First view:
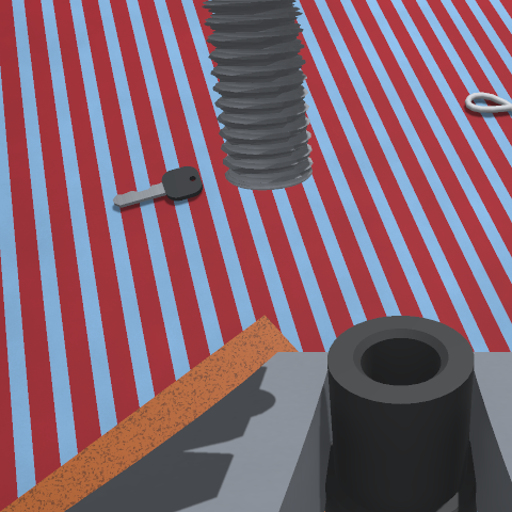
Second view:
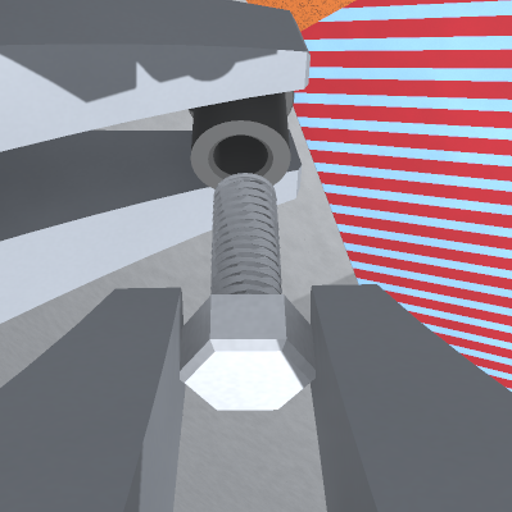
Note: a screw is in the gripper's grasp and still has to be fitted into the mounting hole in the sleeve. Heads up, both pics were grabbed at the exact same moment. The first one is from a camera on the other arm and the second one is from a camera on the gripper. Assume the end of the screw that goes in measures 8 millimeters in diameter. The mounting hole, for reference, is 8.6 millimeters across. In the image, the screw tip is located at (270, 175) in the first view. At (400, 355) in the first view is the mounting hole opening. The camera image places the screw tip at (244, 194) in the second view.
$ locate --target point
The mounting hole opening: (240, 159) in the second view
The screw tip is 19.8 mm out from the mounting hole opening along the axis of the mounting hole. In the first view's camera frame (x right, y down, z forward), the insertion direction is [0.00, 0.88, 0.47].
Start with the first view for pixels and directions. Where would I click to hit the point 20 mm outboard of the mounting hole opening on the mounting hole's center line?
(400, 174)

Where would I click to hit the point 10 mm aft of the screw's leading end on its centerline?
(258, 61)

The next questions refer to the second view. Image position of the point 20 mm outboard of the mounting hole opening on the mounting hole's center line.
(241, 257)

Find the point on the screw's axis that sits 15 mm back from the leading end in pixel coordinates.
(246, 289)

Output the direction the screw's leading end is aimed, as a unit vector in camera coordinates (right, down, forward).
[-0.01, -0.69, 0.72]

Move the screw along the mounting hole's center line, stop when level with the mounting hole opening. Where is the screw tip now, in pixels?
(243, 97)

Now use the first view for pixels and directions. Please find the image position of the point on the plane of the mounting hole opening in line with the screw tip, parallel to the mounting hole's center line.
(288, 353)

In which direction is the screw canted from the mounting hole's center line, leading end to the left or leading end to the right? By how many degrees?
0 deg

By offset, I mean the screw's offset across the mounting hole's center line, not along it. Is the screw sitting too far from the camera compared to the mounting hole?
Yes

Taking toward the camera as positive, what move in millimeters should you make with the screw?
1.7 mm

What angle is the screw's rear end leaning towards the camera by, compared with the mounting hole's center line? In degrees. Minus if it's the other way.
0
